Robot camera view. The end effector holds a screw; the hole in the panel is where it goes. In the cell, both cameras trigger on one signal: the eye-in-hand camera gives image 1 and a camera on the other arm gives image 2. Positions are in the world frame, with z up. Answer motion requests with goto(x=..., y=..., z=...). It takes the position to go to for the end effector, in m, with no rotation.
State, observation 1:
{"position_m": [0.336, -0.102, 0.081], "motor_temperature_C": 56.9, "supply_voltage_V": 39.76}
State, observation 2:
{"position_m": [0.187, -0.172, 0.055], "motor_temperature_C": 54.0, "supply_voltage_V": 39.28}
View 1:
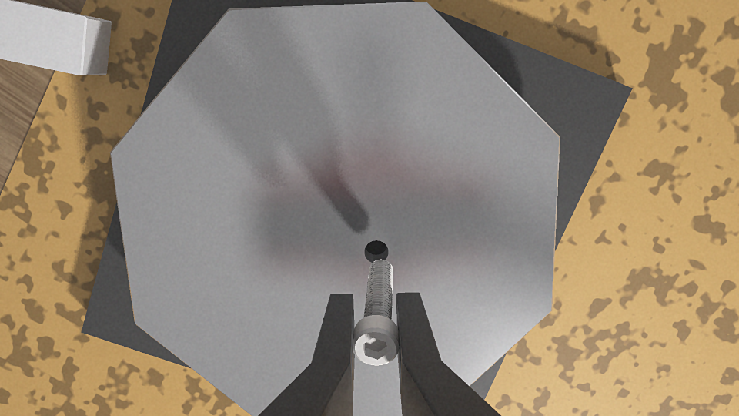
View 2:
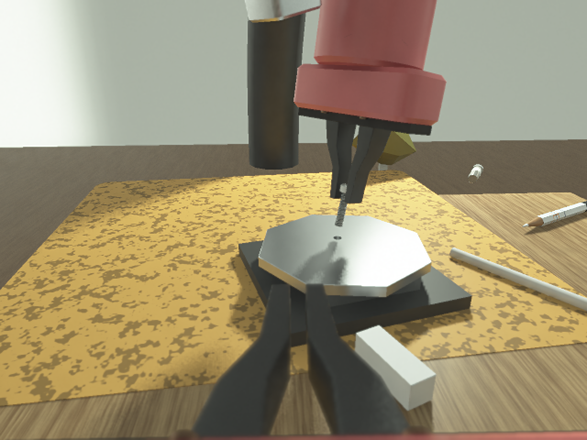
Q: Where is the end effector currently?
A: [0.187, -0.172, 0.055]
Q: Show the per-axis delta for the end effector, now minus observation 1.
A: [-0.149, -0.070, -0.026]
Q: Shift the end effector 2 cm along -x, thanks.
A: goto(x=0.167, y=-0.172, z=0.055)
